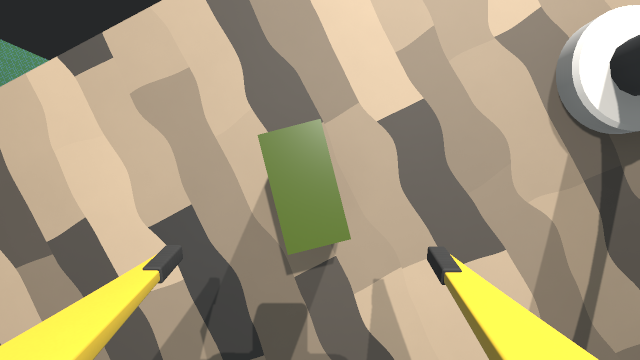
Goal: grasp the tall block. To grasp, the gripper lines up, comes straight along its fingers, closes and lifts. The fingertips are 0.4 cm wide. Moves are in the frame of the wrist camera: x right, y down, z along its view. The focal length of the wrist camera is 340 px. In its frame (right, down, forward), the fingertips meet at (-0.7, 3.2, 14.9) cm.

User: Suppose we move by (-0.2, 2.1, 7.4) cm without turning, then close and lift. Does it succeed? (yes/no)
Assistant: no

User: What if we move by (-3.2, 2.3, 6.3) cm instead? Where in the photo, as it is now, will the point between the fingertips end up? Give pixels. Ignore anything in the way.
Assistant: (257, 268)

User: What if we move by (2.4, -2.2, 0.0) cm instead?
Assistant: (358, 203)

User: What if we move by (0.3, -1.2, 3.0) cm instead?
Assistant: (312, 218)
